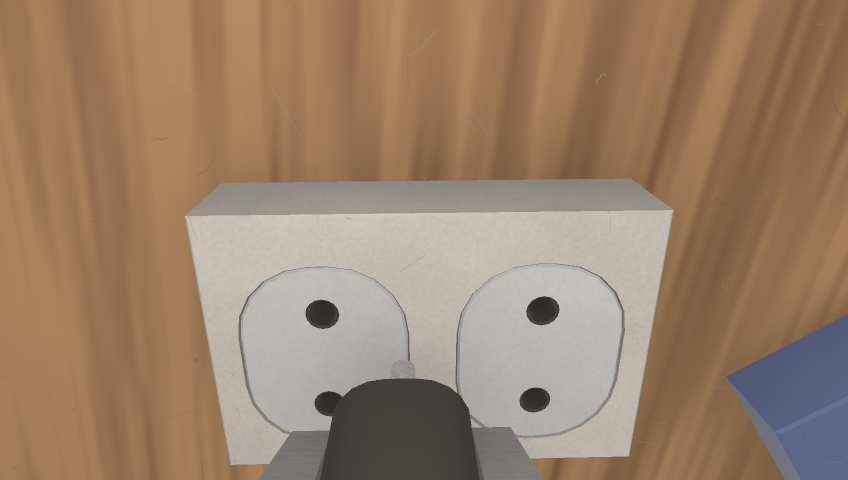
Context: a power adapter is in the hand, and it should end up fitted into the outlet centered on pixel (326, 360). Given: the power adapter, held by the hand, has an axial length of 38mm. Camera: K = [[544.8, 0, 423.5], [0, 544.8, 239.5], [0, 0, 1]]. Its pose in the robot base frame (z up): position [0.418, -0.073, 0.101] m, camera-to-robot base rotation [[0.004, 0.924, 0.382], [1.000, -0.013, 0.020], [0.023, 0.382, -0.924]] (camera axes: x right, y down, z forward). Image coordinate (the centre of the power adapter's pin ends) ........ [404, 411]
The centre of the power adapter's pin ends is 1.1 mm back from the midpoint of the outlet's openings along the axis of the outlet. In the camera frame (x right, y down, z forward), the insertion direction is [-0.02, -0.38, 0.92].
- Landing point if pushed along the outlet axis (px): [404, 407]
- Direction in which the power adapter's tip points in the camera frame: [-0.02, -0.38, 0.92]

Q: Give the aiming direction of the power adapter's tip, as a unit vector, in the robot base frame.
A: [0.00, 0.00, -1.00]

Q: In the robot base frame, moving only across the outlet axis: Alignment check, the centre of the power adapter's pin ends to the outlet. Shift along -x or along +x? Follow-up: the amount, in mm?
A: -x, 11 mm
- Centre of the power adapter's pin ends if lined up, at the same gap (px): [325, 364]

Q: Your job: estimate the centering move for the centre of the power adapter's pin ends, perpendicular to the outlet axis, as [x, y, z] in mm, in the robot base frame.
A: [-10.6, -13.7, 0.0]

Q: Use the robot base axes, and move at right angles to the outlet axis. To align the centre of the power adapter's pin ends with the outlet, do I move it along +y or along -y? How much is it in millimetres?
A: -y, 14 mm
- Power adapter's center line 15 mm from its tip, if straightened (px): [403, 474]

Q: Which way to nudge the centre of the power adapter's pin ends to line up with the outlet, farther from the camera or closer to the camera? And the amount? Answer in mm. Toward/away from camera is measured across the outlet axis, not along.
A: Closer, 9 mm

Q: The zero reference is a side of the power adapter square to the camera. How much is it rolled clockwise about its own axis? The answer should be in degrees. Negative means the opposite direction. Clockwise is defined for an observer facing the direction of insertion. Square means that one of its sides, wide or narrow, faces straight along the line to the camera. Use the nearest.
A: -1.7
